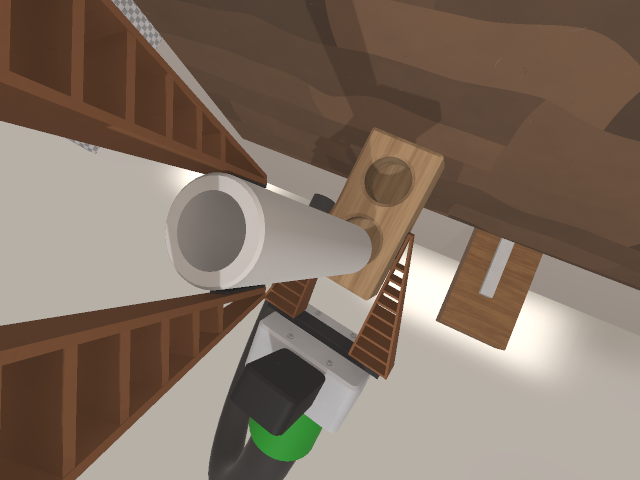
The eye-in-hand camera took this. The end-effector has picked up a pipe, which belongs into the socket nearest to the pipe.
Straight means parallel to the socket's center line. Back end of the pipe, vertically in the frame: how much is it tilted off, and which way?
2°, up

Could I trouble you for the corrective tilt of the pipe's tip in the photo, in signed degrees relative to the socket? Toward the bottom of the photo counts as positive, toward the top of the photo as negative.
-2°

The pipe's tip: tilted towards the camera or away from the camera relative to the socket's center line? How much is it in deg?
away, 1°

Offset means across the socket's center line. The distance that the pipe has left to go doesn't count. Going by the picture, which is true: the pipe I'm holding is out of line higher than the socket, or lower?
lower

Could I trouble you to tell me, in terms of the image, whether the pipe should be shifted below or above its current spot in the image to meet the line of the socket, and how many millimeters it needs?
Above, 5 mm
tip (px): (346, 248)
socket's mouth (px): (356, 239)
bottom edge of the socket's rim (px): (355, 263)
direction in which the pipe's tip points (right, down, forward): [0.33, 0.06, 0.94]
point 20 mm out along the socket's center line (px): (347, 238)
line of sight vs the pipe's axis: 15°
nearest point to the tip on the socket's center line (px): (346, 238)
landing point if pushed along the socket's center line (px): (356, 248)
